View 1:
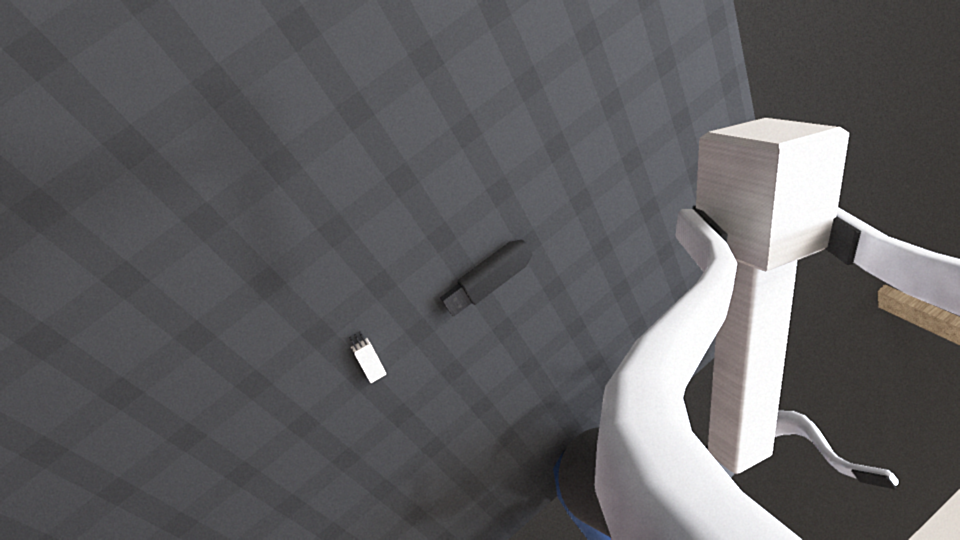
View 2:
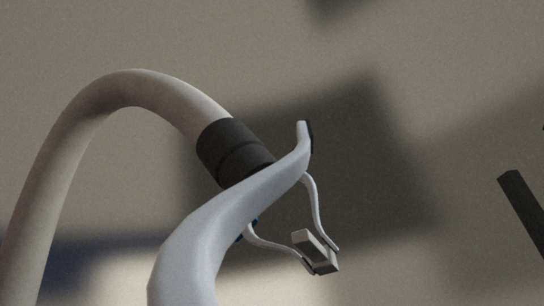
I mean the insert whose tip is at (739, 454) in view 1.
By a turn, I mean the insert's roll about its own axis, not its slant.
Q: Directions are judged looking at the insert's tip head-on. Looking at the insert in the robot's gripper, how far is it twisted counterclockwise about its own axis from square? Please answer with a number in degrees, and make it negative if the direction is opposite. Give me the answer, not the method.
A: -28
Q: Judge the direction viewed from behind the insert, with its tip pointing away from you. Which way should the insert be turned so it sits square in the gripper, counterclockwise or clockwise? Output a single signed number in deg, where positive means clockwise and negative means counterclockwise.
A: 28
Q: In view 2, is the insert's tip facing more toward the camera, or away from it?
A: toward
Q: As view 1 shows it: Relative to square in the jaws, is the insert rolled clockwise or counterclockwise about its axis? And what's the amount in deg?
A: 28° counterclockwise
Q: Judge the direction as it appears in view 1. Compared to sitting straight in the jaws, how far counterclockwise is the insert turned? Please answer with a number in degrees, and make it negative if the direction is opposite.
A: 28
